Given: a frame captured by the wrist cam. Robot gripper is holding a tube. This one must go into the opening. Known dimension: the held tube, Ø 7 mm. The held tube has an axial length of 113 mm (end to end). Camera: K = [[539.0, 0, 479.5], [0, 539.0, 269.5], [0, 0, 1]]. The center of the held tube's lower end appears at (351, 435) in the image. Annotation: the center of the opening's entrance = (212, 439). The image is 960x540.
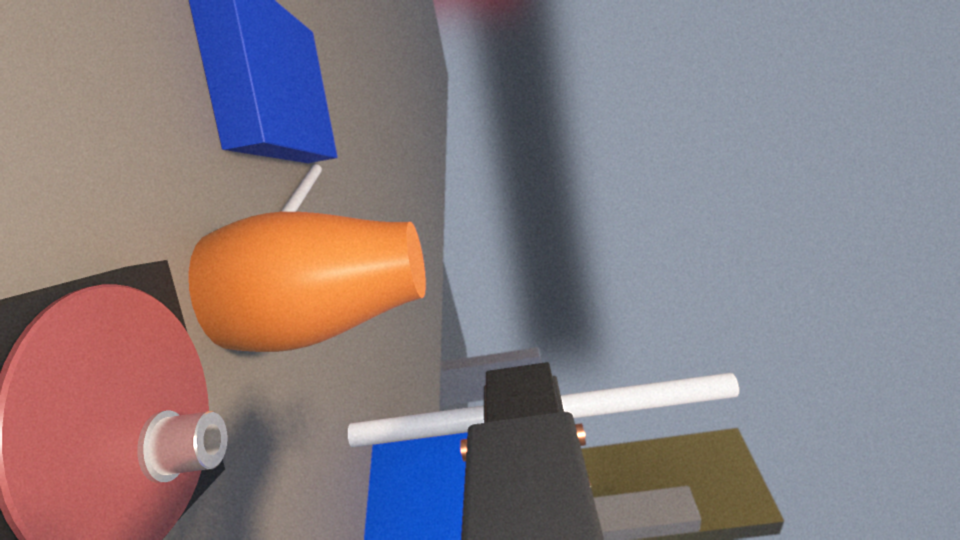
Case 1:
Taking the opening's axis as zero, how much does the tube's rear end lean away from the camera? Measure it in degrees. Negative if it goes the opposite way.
1

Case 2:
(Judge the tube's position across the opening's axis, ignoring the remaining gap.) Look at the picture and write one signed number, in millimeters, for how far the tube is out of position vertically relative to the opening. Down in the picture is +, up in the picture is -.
+4.4 mm

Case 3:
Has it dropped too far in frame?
Yes

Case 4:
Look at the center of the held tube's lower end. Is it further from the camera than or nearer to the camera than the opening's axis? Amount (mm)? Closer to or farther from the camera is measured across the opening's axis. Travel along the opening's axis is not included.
Further, 3.3 mm

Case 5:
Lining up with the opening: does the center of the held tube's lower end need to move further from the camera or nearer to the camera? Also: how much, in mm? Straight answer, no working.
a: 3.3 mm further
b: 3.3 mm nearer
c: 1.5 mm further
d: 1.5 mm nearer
b

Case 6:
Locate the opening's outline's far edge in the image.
(221, 438)

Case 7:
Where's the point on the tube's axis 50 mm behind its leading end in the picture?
(516, 413)

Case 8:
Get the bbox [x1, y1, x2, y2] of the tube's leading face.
[347, 423, 355, 447]

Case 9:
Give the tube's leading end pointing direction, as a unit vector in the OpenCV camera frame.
[-0.99, 0.15, 0.06]

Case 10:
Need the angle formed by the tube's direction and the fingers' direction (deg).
90°

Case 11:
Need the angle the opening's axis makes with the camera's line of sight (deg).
58°

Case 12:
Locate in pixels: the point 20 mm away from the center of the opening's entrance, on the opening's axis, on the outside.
(275, 430)

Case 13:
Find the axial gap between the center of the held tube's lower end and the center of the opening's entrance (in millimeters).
41.9 mm

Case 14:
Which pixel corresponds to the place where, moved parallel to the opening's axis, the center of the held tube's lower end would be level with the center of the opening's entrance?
(218, 453)

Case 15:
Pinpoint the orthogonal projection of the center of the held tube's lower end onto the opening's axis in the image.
(346, 420)

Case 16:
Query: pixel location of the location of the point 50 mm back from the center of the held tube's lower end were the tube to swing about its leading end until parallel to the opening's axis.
(516, 412)
